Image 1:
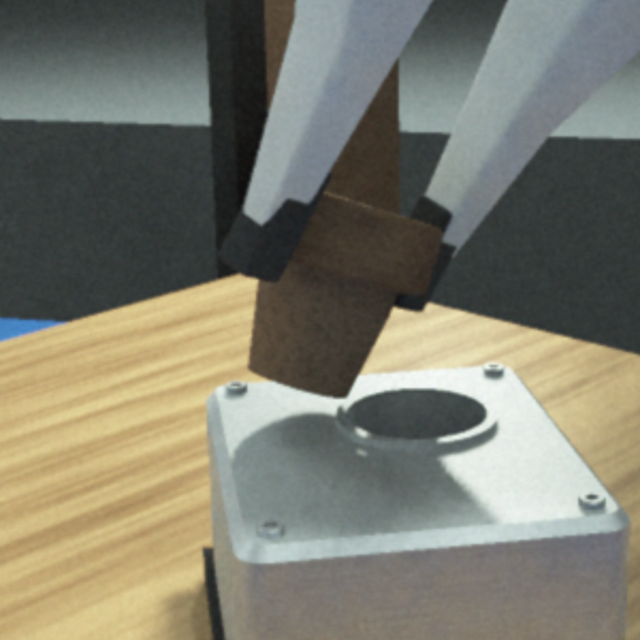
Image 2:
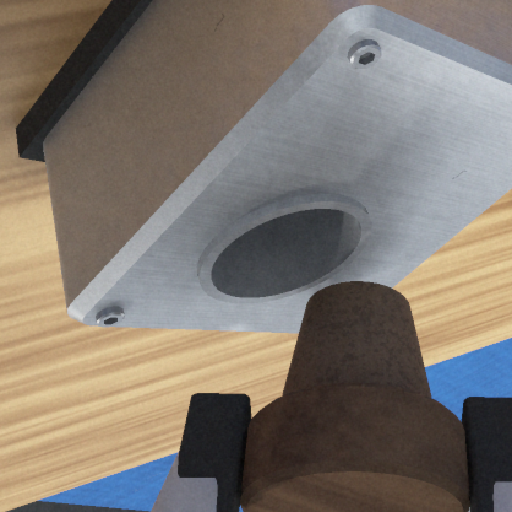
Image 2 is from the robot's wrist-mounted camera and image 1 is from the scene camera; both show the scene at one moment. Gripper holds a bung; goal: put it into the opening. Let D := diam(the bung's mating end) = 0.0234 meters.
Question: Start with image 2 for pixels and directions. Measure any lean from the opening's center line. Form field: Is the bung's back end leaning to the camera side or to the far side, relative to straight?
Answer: The back end leans 10° to the camera side.

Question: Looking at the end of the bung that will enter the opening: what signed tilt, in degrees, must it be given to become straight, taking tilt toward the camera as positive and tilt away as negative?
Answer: 10°

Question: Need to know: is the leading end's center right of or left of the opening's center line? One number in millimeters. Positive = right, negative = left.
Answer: 8

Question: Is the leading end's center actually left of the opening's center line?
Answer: No

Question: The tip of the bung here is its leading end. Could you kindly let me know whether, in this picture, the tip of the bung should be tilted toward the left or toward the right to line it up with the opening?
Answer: The tip should be tilted toward the left.

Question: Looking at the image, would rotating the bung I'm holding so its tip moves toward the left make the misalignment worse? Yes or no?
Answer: No

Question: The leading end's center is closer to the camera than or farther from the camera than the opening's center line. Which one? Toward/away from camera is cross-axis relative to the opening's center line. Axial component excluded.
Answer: Farther
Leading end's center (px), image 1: [297, 382]
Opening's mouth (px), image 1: [416, 412]
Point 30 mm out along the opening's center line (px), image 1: [416, 241]
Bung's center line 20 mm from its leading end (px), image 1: [332, 270]
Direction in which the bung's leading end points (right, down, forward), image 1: [-0.30, 0.95, 0.07]
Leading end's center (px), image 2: [358, 310]
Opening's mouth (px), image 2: [288, 255]
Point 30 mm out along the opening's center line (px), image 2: [354, 449]
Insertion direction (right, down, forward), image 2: [-0.35, -0.72, 0.60]
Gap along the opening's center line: 5 mm
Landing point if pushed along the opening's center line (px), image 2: [349, 286]
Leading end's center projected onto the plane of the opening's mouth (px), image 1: [298, 407]
